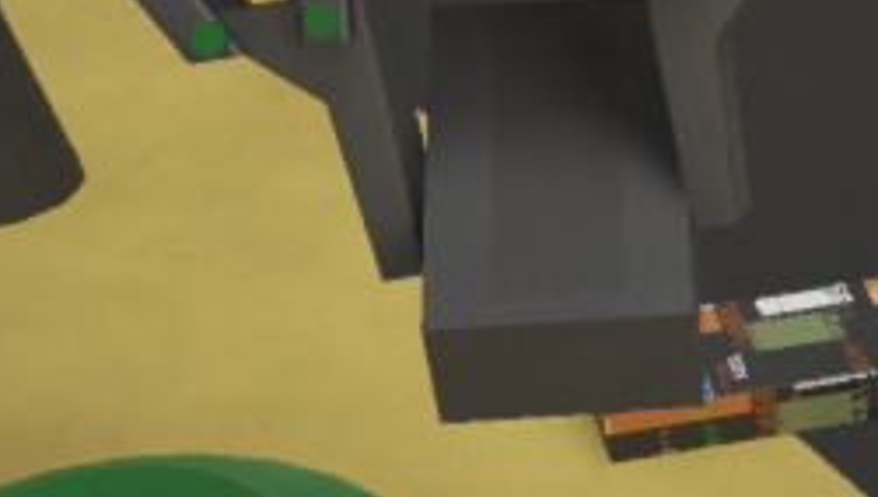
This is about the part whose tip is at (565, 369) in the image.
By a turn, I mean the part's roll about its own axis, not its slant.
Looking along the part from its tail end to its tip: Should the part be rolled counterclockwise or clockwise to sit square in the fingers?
clockwise

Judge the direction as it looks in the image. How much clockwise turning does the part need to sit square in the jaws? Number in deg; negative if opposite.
-8
